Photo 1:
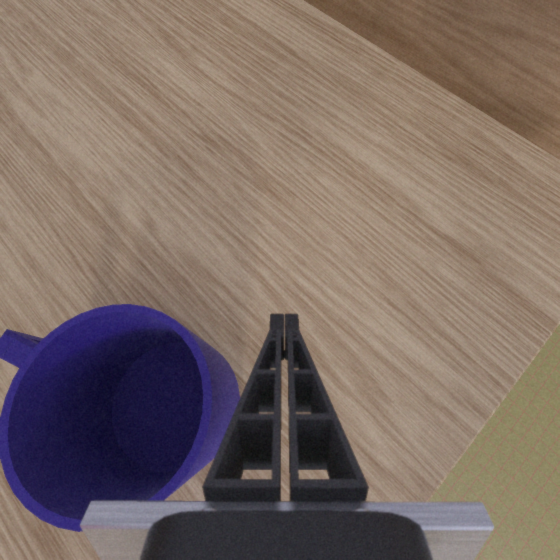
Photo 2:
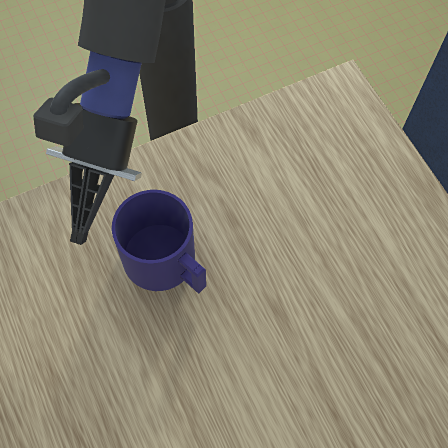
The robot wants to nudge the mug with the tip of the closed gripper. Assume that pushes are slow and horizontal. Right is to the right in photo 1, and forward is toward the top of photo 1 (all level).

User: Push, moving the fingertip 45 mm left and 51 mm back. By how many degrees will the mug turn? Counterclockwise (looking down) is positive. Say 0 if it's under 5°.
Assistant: -32
